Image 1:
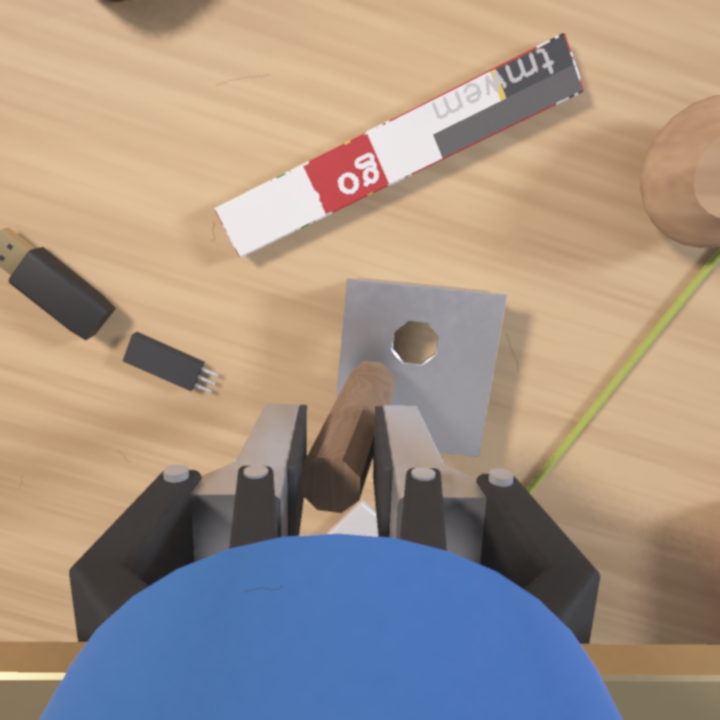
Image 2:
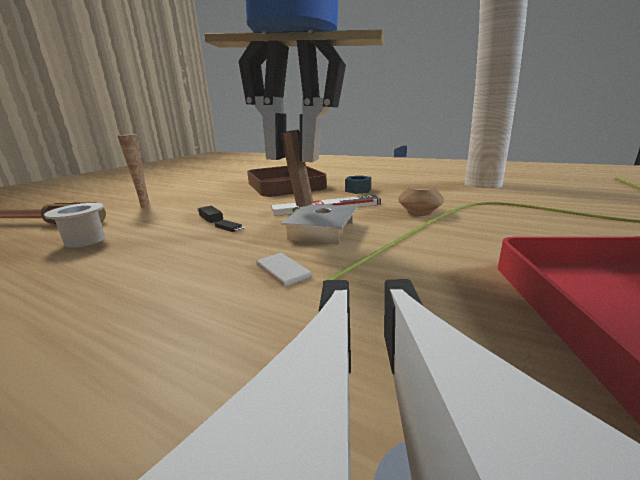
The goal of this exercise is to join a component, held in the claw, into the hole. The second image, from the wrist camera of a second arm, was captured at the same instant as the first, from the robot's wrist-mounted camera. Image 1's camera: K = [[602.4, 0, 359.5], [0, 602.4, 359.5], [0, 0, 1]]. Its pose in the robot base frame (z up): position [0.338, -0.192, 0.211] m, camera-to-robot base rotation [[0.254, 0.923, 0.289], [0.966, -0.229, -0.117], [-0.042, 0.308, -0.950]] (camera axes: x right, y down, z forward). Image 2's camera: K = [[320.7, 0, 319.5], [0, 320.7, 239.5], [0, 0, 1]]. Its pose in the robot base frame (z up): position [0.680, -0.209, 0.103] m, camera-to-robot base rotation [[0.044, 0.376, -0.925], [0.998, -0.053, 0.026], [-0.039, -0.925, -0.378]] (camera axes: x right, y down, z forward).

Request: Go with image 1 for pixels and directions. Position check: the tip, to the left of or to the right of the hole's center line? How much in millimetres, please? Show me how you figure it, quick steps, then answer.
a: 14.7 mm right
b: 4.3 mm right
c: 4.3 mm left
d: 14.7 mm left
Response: Tip at [372, 382], hole at [415, 343]
Gap along the axis ≈ 9.1 mm
Pushed straight in, it lands at [372, 373]
Its miss has a component of 43.5 px left
Scale that way ≈ 2.95 px/mm
Offset = 43.5 / 2.95 = 14.7 mm
So: d
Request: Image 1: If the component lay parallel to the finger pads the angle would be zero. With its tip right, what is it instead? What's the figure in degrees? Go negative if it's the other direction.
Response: 11
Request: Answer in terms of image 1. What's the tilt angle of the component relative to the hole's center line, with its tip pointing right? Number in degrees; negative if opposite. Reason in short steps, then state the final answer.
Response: Tip at [372, 382]
50 mm back along its center line: [340, 458]
If it were straight, that would be at [367, 451]
The difference has a component of 27.6 px left
At about 3.98 px/mm, that's 27.6 / 3.98 = 6.9 mm
Its rear end leans asin(6.9 / 50) = 8° that way, so its tip points right
So: 8
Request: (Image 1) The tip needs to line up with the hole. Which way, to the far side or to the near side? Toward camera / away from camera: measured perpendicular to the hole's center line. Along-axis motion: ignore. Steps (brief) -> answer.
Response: Image 1: tip at [372, 382], hole at [415, 343]
Image 2: tip at [304, 204], hole at [323, 210]
Let g be the gap along the axis, d the offset away from image 1's camera, and s the offset to the right in image 1
s ≈ -14.7 mm
In image 1 it looks 10.4 mm out along the axis: 0.29 g + 0.95 d + 0.12 s = 10.4
In image 2 it looks 6.5 mm out along the axis: 0.96 g - 0.29 d - 0.05 s = 6.5
Solving: g = 9.0 mm, d = 10.0 mm
So: Near side
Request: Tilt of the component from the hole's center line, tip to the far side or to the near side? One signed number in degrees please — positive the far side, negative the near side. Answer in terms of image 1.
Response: -2
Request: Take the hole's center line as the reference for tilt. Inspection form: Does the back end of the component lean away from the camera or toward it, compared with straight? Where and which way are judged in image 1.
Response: The back end leans 2° away from the camera.
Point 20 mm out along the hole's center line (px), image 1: [418, 361]
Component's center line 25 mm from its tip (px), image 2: [299, 176]
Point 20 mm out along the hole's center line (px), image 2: [322, 189]
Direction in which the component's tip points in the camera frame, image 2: [0.18, 0.90, 0.39]
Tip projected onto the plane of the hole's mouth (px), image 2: [305, 213]
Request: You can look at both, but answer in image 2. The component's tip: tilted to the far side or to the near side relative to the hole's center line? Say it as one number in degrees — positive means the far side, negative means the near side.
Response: 1
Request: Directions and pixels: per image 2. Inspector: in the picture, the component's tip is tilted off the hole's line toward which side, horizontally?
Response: Right
